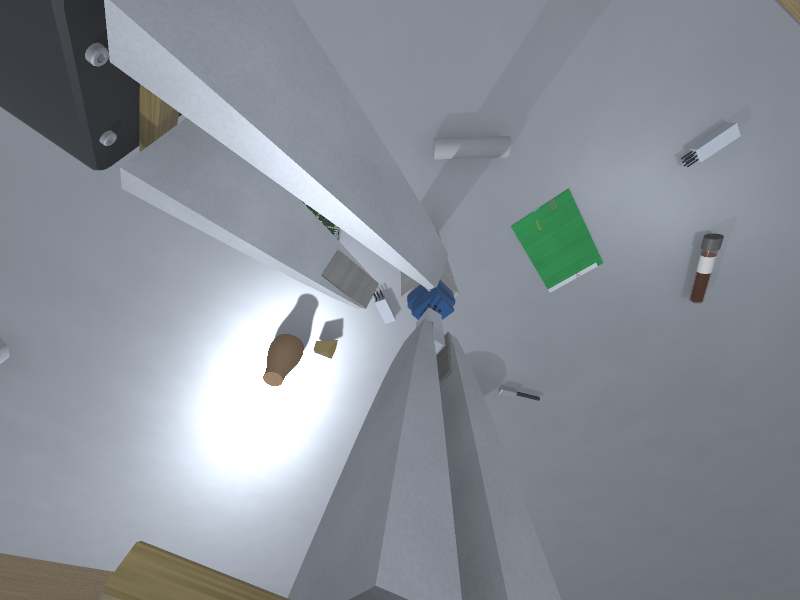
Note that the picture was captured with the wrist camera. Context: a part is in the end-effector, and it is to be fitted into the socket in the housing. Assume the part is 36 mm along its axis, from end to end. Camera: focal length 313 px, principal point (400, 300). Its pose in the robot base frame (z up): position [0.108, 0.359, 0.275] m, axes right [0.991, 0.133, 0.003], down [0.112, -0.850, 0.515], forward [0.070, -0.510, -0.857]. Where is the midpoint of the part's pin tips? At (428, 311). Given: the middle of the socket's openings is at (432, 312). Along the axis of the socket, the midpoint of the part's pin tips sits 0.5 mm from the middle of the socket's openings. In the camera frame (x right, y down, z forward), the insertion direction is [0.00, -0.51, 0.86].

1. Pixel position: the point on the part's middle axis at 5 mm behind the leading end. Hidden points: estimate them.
(428, 315)
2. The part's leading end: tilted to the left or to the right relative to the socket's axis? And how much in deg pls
right, 2.4 deg
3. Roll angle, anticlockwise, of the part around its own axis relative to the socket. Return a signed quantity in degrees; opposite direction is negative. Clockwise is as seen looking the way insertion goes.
13.0
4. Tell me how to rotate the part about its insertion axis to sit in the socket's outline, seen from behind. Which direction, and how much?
Clockwise, 13.0 degrees
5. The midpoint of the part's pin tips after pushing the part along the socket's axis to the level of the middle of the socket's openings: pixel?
(428, 310)
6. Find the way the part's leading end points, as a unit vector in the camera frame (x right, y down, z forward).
[0.05, -0.45, 0.89]
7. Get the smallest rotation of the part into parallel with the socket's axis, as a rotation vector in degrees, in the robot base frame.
[4, 4, 0]
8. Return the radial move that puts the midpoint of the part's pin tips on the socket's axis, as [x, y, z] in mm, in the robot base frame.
[2.8, -0.6, 0.0]
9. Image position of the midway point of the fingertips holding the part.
(430, 338)
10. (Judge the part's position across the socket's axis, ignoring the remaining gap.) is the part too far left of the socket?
yes
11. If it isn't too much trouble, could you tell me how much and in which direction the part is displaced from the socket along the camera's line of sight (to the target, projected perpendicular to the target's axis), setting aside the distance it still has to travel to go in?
1 mm toward the camera
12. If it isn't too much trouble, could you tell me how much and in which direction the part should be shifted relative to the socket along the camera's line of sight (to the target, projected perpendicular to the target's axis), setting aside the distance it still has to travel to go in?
1 mm away from the camera
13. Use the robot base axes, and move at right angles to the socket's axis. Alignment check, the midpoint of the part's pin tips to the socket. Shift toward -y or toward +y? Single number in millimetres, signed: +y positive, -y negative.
-1
